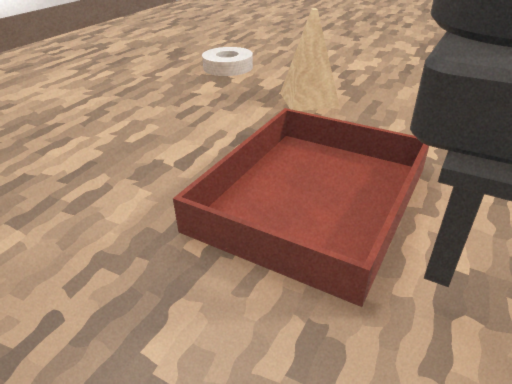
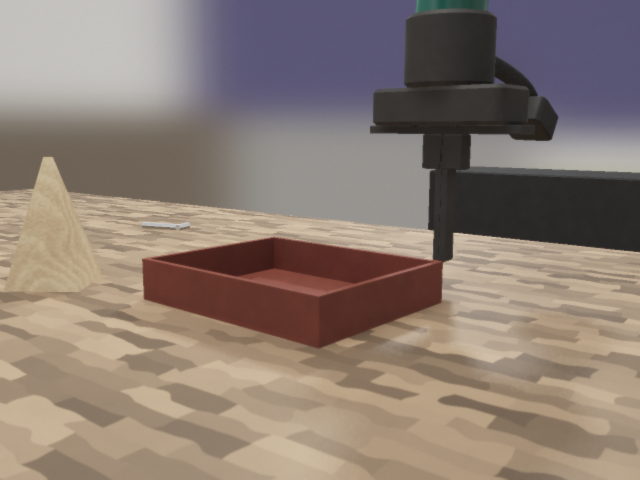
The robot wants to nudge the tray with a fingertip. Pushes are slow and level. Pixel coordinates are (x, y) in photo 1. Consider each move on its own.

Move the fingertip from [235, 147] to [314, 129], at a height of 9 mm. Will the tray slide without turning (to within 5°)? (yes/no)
no

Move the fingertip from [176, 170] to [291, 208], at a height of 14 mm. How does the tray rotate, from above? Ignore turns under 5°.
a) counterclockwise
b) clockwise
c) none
a

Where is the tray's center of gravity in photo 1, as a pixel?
[313, 189]

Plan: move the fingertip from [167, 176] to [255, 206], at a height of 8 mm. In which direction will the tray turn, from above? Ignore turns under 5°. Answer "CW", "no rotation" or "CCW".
CCW

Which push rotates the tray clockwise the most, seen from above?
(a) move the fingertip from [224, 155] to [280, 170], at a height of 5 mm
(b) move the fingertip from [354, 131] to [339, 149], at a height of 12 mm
(a)

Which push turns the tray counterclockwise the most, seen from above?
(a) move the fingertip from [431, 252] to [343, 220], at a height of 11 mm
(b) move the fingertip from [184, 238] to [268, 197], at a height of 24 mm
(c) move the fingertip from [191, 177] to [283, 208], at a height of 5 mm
(c)
